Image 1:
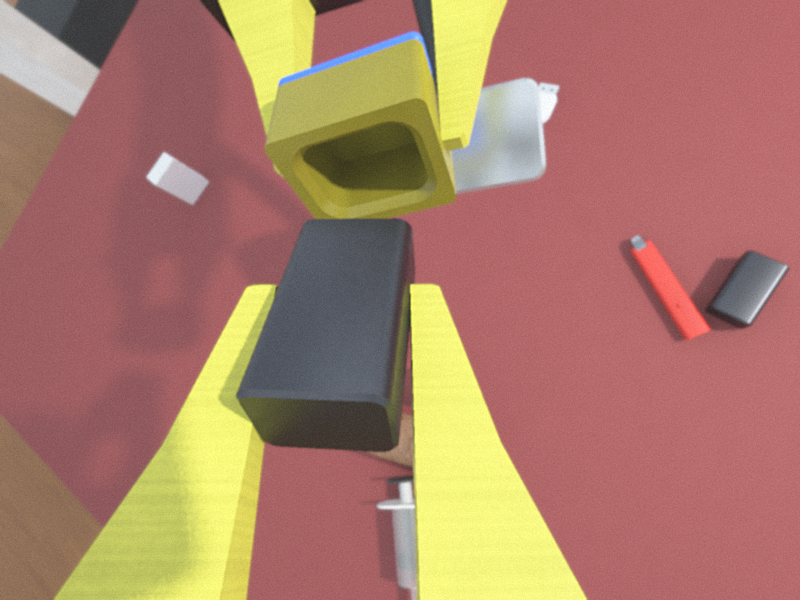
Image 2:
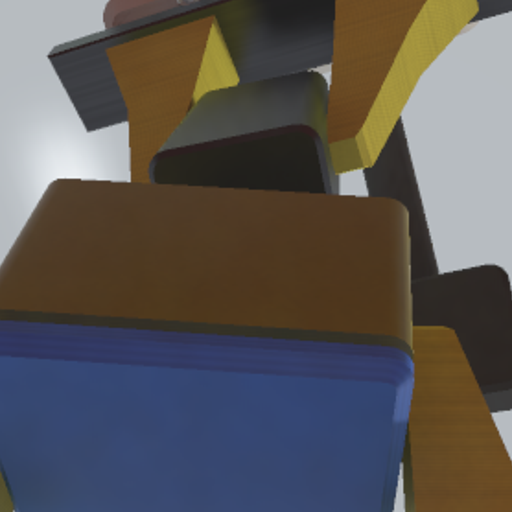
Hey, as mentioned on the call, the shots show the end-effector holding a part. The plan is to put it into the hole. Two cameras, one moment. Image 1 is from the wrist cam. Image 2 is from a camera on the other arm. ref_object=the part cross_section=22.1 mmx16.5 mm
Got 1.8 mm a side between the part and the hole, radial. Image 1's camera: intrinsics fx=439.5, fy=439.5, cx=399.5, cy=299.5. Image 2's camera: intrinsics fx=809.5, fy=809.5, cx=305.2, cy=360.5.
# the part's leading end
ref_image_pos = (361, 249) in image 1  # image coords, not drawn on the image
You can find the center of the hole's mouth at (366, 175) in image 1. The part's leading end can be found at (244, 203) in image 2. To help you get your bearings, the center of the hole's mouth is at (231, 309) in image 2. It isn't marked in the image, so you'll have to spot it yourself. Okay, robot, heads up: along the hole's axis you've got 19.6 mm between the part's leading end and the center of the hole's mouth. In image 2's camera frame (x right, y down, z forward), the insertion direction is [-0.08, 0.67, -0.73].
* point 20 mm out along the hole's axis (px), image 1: (363, 246)
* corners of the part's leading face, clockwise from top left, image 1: (304, 220), (408, 218), (412, 276), (320, 275)
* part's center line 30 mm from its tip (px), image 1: (332, 371)
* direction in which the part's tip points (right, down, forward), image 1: [0.09, -0.73, 0.68]
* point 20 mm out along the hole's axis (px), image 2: (253, 210)
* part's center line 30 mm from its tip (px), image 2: (264, 144)
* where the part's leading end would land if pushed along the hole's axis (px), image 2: (220, 301)
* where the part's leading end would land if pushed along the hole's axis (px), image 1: (363, 180)
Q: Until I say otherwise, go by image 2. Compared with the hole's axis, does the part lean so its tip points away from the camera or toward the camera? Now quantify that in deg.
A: toward, 14°
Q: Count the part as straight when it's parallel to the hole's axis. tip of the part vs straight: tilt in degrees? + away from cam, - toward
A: -14°
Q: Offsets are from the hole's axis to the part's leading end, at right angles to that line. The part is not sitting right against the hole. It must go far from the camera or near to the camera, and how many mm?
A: Far from the camera, by 0.8 mm.
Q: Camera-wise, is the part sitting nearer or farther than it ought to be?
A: nearer
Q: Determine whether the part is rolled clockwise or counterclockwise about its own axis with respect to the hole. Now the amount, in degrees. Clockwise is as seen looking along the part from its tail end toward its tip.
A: clockwise, 14°
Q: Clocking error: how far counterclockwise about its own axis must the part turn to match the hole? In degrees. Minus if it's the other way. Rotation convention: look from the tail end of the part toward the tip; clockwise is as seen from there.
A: 14
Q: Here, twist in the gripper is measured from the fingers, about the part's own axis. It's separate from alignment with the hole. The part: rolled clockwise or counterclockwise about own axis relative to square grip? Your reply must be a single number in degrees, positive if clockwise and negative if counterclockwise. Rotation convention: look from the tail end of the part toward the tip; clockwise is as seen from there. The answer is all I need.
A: -5
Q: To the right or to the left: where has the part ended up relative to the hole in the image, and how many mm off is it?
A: To the left, 1.3 mm
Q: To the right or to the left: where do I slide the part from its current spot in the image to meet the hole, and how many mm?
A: To the right, 1.3 mm
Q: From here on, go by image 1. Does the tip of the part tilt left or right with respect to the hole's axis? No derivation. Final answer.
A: right
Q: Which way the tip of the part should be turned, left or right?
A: It should be turned to the left.
